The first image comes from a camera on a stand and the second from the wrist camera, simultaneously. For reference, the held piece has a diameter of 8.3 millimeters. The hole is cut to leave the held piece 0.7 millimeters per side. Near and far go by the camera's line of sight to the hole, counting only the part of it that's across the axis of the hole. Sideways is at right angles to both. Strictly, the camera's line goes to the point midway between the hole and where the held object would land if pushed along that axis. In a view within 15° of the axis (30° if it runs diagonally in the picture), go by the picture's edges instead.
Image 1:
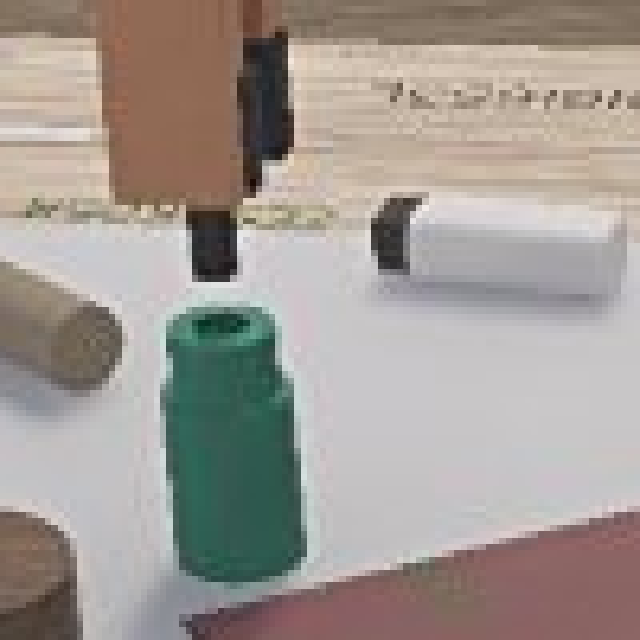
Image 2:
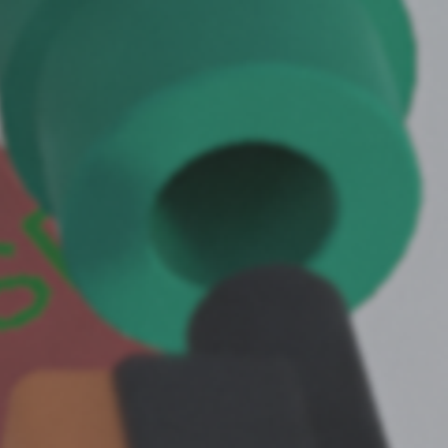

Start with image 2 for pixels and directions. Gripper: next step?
It's lined up and straight, so slide it straight in.
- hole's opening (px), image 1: [220, 324]
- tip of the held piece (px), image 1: [215, 273]
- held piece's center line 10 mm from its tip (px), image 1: [210, 219]
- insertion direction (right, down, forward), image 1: [0.13, 0.95, 0.30]
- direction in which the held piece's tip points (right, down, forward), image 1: [0.13, 0.94, 0.30]
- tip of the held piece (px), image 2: [267, 330]
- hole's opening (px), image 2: [241, 220]
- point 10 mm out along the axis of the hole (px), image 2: [272, 334]
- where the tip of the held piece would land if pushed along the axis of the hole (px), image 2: [237, 220]
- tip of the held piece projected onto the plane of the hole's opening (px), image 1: [220, 324]
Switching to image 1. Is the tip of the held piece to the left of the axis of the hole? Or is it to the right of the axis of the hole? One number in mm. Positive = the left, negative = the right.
0.1
